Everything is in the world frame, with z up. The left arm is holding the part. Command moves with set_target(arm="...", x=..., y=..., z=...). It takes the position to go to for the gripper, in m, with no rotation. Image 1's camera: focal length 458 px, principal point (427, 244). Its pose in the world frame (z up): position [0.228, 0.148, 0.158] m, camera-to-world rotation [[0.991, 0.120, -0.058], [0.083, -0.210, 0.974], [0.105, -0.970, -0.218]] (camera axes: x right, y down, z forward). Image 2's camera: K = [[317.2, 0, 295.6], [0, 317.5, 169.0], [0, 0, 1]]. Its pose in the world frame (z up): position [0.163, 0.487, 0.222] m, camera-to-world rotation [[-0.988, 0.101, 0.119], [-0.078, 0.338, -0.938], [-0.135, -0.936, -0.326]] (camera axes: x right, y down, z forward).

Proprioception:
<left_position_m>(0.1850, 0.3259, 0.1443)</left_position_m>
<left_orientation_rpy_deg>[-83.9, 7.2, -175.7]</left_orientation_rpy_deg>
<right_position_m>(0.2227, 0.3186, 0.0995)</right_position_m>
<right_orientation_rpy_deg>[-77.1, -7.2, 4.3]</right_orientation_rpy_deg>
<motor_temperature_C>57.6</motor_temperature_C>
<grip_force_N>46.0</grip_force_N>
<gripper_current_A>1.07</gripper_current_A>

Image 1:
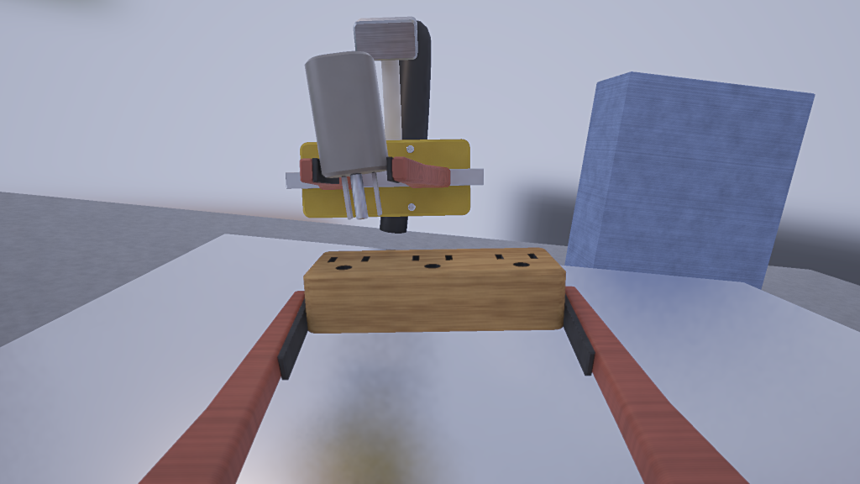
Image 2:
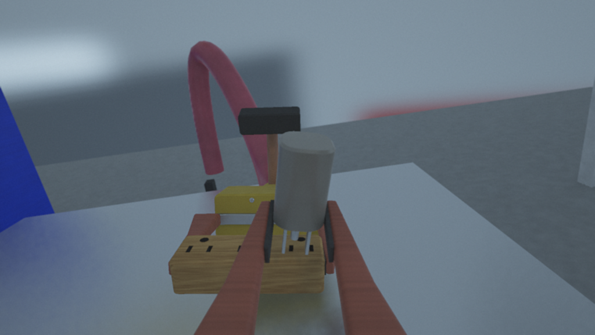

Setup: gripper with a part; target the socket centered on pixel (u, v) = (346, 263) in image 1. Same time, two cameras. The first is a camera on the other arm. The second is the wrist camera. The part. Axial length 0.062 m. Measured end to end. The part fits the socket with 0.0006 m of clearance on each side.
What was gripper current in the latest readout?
1.07 A

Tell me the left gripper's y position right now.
0.3259 m
